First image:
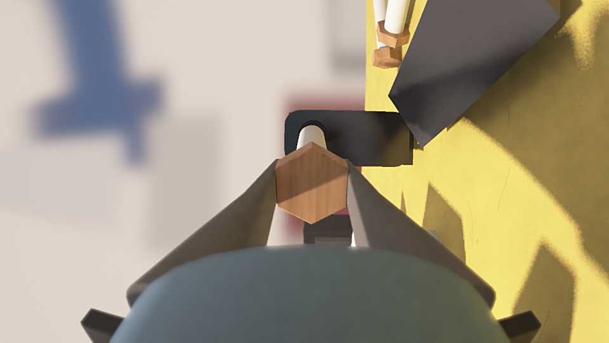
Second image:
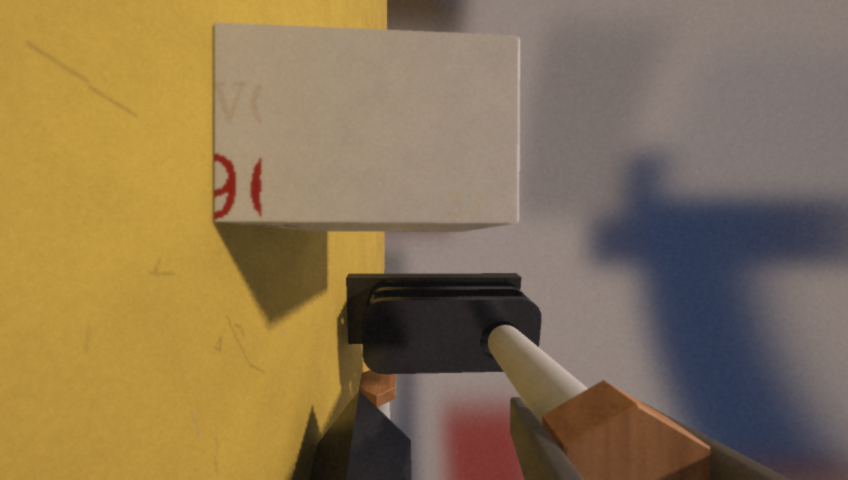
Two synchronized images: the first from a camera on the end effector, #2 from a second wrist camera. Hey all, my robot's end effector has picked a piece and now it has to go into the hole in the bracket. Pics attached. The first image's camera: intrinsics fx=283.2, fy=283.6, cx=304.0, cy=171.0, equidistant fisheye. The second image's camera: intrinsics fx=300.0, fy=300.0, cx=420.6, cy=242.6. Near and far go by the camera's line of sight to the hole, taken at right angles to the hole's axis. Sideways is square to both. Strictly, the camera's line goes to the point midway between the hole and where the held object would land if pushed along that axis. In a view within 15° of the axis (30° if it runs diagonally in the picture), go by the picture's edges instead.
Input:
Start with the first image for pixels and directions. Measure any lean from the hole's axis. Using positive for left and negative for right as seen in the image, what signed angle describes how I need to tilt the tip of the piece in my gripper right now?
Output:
-3°
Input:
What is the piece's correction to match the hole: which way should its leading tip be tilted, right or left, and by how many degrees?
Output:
Right, 3 degrees
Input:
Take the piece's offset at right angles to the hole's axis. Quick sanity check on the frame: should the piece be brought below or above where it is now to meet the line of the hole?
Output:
Above
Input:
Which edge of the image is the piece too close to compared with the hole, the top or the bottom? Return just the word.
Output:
bottom
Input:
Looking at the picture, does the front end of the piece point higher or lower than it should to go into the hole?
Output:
higher
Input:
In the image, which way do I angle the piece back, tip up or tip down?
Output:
Tip down
